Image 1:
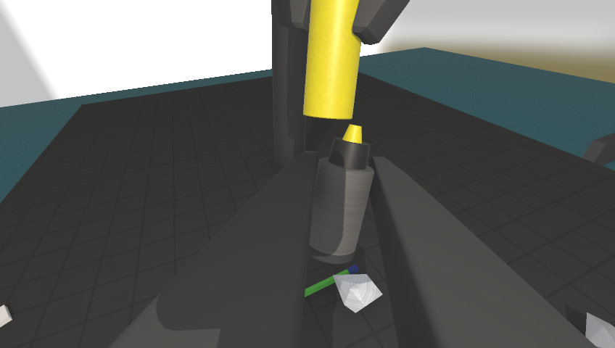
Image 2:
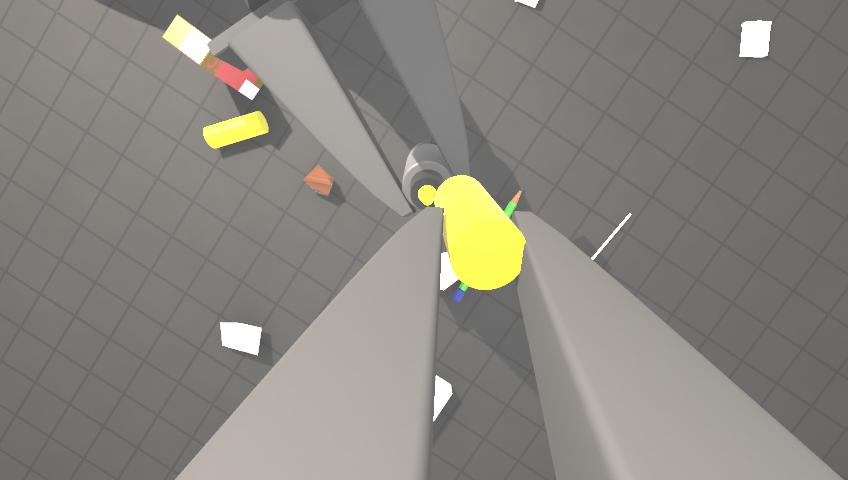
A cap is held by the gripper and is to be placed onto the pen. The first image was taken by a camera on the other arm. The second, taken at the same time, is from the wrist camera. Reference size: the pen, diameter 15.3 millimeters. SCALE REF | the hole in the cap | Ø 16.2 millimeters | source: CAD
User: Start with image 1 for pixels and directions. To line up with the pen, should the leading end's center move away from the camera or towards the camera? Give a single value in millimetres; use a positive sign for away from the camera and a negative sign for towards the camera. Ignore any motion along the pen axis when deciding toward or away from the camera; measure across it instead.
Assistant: -5.2
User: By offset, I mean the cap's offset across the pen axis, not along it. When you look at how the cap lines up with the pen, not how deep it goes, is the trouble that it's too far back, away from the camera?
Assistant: Yes
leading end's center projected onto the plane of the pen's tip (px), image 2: [459, 199]
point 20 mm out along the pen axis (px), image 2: [427, 220]
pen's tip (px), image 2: [427, 199]
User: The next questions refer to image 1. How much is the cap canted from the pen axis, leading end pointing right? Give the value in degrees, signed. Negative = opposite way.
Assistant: 5
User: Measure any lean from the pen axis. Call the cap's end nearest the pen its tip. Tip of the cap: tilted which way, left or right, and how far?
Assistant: 5° to the right
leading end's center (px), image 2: [460, 200]
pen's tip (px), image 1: [355, 125]
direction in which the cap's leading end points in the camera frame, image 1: [-0.08, 0.96, 0.28]
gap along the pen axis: 1.1 mm
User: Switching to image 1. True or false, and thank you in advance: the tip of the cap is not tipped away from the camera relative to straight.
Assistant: False
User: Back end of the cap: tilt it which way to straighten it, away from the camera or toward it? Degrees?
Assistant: Away from the camera, 3°
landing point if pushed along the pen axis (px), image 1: [326, 119]
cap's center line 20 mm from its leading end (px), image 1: [332, 62]
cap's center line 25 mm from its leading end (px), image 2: [471, 222]
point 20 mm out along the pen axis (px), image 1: [367, 69]
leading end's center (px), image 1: [327, 116]
